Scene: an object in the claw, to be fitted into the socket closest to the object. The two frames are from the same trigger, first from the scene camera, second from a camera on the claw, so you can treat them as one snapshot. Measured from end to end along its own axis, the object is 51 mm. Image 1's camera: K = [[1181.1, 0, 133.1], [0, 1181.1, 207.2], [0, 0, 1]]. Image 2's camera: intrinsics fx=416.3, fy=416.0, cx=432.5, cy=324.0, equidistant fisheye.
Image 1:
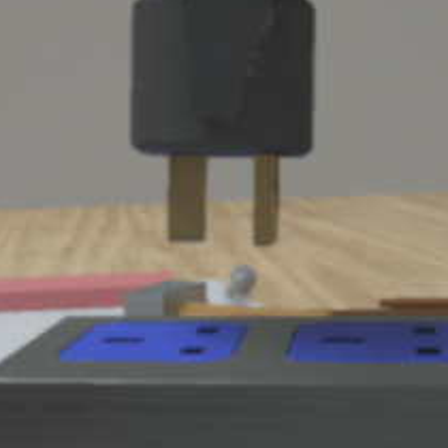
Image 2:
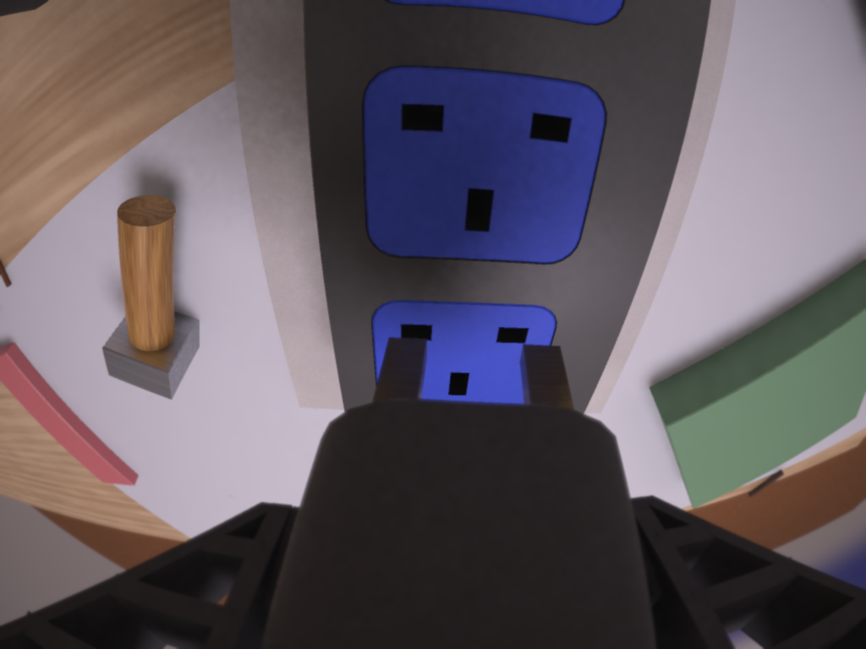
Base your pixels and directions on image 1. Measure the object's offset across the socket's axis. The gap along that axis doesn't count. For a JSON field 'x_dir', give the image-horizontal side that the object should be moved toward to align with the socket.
left
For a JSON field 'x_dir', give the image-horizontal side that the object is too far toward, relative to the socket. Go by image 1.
right
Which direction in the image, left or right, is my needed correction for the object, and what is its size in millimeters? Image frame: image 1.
Left, 14.6 mm
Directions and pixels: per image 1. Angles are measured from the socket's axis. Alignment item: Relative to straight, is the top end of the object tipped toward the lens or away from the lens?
The top end is tipped 4° away from the lens.
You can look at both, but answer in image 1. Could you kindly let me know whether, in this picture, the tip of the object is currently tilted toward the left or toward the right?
The tip is tilted toward the left.
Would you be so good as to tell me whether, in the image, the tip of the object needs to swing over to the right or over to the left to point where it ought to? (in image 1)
It needs to swing 3° over to the right.
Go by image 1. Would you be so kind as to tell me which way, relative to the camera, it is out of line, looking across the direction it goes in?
Toward the camera
